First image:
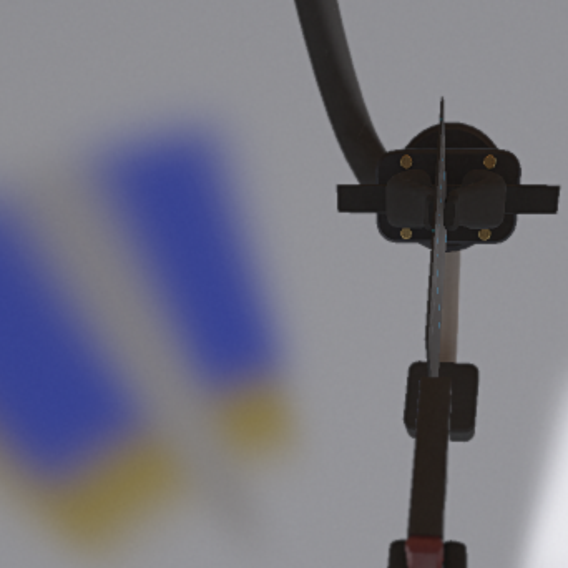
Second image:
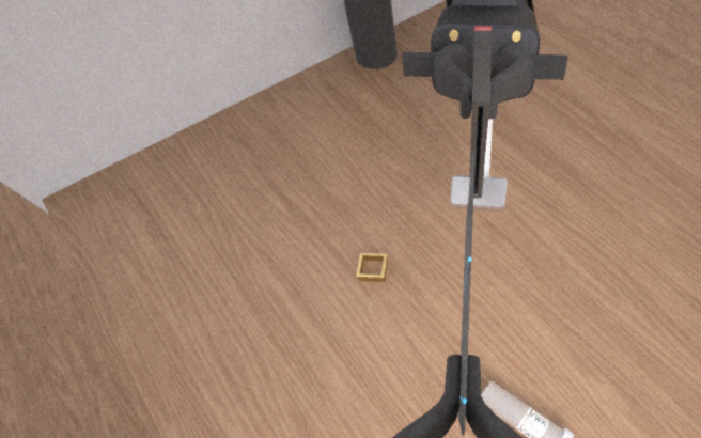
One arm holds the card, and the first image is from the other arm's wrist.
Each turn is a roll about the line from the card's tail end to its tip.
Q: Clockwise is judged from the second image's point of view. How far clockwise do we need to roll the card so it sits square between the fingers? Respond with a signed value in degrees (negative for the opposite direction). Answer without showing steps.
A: -1.8
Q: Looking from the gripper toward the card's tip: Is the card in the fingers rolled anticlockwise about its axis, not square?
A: No
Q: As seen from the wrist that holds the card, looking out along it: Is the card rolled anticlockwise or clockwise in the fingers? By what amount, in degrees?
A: Clockwise, 1.8 degrees
